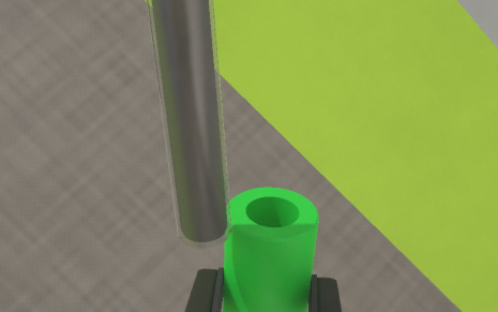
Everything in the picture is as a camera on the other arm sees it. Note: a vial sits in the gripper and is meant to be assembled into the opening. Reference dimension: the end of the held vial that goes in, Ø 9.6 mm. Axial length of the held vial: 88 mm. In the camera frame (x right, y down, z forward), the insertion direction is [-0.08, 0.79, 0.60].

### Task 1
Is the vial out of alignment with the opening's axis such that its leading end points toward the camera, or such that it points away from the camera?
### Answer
Toward
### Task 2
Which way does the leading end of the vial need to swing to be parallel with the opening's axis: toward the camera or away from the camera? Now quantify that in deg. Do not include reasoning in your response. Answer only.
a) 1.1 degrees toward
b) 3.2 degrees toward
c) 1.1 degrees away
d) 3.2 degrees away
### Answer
d
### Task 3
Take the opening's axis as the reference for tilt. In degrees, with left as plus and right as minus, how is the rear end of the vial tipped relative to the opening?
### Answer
+5.7°
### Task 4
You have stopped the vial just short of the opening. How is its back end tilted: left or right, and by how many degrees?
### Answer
Left, 5.7°
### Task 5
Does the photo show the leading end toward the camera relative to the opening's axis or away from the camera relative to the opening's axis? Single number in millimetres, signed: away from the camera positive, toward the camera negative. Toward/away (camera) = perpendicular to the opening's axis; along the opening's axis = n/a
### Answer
-9.8
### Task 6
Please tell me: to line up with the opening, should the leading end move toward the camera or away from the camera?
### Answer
Away
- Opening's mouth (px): x=272, y=211
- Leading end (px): x=205, y=234
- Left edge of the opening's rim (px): x=245, y=210
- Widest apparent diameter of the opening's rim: 54 px
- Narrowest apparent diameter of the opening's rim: 30 px
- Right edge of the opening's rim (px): x=299, y=212
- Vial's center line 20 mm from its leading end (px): x=194, y=130
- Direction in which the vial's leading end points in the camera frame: [0.02, 0.83, 0.56]
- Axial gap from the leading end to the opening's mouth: 1.2 mm
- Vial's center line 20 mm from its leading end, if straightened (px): x=206, y=133
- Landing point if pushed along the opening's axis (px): x=205, y=239
